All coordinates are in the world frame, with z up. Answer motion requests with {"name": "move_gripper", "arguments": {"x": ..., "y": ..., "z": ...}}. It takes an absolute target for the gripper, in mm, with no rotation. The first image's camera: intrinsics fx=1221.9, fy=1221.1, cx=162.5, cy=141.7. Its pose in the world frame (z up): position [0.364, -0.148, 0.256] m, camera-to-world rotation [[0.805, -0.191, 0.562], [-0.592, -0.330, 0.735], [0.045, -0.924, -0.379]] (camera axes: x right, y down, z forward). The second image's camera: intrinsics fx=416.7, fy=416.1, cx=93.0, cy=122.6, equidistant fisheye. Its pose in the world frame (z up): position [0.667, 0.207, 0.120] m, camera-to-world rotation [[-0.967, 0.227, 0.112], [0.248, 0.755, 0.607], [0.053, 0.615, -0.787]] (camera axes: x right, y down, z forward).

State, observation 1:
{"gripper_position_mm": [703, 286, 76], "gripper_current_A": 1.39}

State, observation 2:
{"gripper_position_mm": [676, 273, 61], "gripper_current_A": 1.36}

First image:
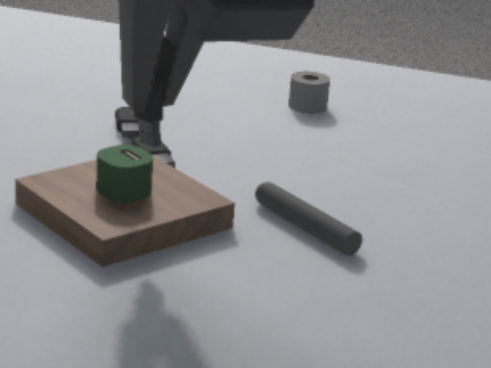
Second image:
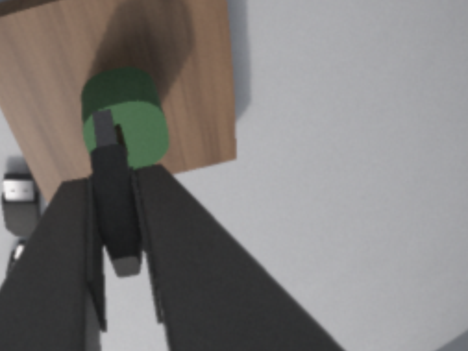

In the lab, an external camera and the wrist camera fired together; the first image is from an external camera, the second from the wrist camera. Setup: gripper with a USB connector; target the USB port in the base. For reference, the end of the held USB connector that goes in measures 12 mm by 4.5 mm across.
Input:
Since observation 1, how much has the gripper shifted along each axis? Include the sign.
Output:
[-27, -13, -15]
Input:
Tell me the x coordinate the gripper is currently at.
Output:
676
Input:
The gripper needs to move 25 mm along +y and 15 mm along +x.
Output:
{"name": "move_gripper", "arguments": {"x": 691, "y": 298, "z": 61}}
